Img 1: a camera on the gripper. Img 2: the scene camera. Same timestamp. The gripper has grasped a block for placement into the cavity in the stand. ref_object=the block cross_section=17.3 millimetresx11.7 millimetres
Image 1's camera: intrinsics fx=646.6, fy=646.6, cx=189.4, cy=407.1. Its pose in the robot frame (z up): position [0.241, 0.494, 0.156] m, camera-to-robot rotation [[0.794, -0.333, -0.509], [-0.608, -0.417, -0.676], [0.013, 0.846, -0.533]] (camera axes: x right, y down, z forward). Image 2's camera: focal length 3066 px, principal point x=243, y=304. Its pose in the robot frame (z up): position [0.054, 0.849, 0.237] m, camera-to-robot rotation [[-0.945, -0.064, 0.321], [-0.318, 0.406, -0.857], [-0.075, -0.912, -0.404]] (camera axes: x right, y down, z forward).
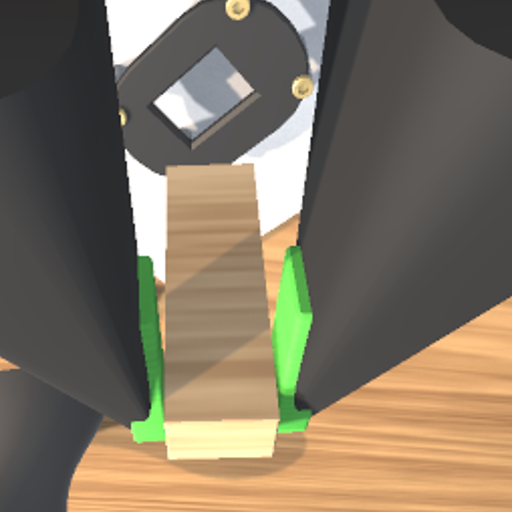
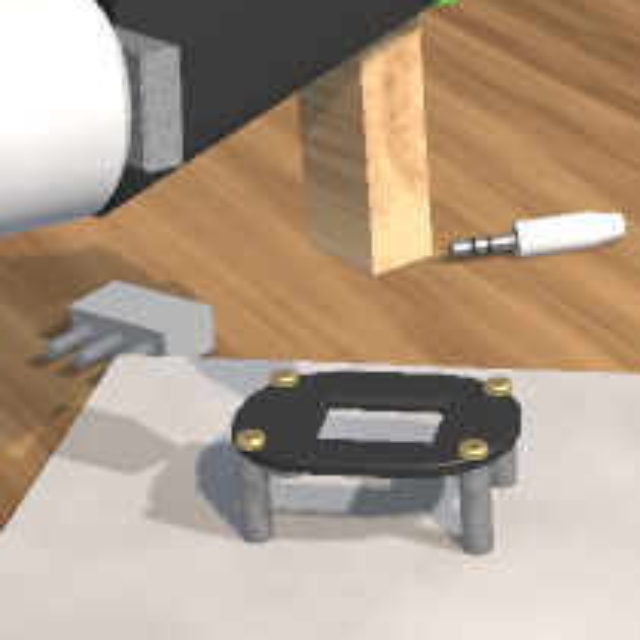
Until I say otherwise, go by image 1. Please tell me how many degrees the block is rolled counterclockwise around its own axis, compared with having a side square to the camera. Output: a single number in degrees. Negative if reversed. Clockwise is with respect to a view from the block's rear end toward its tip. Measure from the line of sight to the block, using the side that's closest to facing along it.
-2.1
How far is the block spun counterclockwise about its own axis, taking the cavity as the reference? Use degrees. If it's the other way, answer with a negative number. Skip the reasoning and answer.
-40.5
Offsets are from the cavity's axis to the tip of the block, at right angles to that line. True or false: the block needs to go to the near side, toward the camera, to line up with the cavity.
True
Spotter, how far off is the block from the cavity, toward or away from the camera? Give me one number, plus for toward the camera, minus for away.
-0.8 mm
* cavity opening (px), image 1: x=203, y=100
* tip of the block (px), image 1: x=210, y=187
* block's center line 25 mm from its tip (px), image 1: x=214, y=277
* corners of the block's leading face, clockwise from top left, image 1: x=166, y=165, x=253, y=162, x=250, y=208, x=169, y=211
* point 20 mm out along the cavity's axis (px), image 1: x=205, y=156
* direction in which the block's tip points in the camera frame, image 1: [-0.01, -0.85, 0.53]
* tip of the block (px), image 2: x=369, y=251
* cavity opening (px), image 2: x=379, y=418
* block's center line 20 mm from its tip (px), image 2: x=362, y=134
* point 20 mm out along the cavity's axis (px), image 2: x=371, y=306
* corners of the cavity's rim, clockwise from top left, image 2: x=329, y=397, x=446, y=401, x=430, y=440, x=310, y=435
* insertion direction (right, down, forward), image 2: [0.08, 0.91, 0.40]
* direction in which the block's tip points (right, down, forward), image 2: [0.08, 0.91, 0.40]
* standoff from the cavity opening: 29.1 mm
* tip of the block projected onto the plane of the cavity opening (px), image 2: x=380, y=415
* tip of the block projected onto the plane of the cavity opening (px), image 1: x=206, y=104
